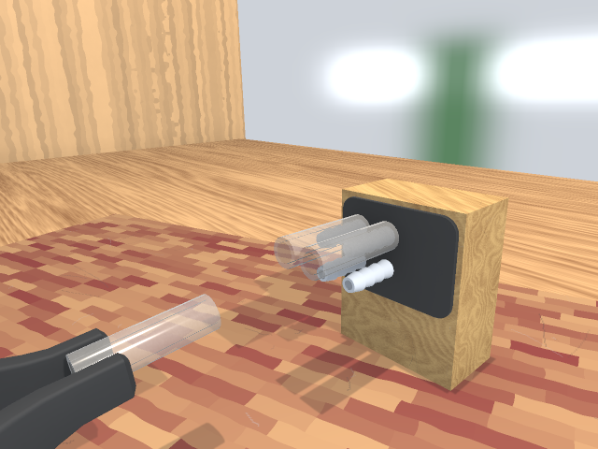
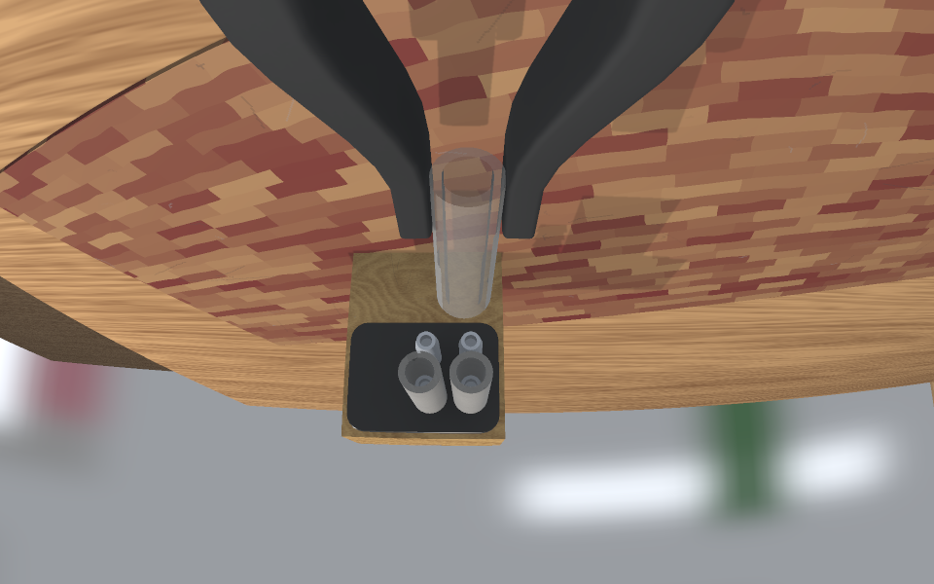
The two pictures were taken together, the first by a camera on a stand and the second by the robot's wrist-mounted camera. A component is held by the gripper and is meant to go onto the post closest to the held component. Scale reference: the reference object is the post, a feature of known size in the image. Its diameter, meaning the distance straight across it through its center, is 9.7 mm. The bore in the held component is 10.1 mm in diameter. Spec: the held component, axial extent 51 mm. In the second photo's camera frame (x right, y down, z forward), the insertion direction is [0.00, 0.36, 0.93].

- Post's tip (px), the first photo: (321, 274)
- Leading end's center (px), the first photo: (211, 311)
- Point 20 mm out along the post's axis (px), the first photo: (291, 286)
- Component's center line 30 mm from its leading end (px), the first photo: (137, 346)
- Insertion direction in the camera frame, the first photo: [0.75, -0.21, 0.63]
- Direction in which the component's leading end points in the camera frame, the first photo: [0.76, -0.30, 0.58]
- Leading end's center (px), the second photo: (463, 294)
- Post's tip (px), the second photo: (470, 340)
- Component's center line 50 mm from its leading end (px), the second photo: (467, 180)
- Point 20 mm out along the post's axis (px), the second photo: (471, 325)
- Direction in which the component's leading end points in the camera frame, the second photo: [-0.02, 0.45, 0.89]
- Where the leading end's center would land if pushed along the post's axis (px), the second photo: (465, 351)
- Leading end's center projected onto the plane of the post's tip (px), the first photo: (325, 267)

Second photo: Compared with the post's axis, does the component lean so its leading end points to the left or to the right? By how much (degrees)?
Left, 1°

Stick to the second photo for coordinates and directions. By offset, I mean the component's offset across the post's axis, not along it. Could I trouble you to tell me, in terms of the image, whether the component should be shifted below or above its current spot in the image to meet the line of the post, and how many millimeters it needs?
Above, 4.3 mm

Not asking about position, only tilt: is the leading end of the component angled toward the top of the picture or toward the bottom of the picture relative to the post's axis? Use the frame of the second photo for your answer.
Down

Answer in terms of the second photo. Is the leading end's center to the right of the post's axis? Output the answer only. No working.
No

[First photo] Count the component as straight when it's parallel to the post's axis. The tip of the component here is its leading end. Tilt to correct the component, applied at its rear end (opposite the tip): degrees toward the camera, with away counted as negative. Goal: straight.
4°
